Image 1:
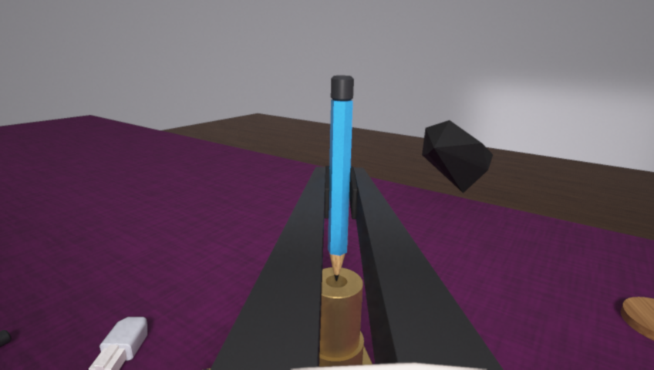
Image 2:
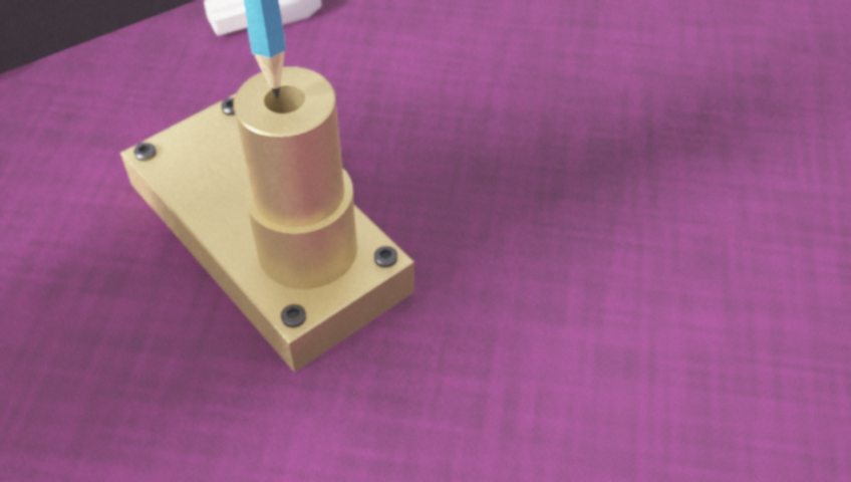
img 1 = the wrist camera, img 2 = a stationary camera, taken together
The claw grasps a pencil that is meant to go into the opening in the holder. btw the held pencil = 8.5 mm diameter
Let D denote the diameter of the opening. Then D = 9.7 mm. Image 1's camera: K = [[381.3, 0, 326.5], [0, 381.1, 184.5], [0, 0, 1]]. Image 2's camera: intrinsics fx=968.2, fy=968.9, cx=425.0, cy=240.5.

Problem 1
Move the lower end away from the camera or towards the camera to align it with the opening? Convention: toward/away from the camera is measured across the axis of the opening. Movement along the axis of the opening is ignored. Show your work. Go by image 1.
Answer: Image 1: lower end at (336, 280), opening at (336, 281)
Image 2: lower end at (277, 96), opening at (284, 99)
Let g be the gap along the axis, d the offset away from image 1's camera, and s the offset to the right in image 1
s ≈ 0.0 mm
In image 1 it looks 0.2 mm out along the axis: 0.83 g + 0.56 d = 0.2
In image 2 it looks -1.6 mm across the axis (right is positive): 0.98 d + 0.2 s = -1.6
Solving: g = 1.3 mm, d = -1.6 mm
=> Away
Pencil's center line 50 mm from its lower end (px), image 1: (339, 173)
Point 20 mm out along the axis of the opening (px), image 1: (337, 241)
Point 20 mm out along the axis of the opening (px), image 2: (273, 30)
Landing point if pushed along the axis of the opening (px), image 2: (277, 101)
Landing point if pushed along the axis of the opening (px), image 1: (336, 283)
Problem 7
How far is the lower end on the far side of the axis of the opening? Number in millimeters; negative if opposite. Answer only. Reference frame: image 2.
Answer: -0.3
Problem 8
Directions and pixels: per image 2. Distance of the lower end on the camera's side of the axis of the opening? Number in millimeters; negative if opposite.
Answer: 0.3
